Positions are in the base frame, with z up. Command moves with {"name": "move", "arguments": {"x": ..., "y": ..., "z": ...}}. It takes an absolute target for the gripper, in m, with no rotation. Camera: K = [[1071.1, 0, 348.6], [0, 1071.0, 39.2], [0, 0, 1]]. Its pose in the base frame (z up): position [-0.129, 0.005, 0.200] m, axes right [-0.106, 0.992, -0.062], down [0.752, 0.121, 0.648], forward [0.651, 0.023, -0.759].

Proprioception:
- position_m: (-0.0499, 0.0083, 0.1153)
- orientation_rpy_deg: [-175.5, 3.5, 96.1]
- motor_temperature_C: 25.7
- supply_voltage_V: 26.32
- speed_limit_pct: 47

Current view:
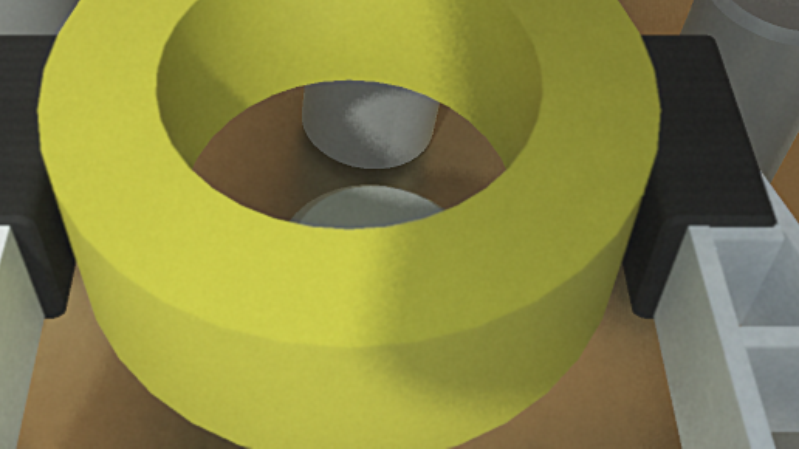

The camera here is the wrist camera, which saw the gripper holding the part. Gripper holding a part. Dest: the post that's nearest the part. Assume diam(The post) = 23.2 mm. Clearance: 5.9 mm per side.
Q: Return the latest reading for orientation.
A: [-175.5, 3.5, 96.1]
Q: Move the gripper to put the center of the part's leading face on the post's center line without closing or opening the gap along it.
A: {"name": "move", "arguments": {"x": -0.0499, "y": 0.0129, "z": 0.1154}}
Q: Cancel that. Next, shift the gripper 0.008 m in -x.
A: {"name": "move", "arguments": {"x": -0.0579, "y": 0.0083, "z": 0.1153}}
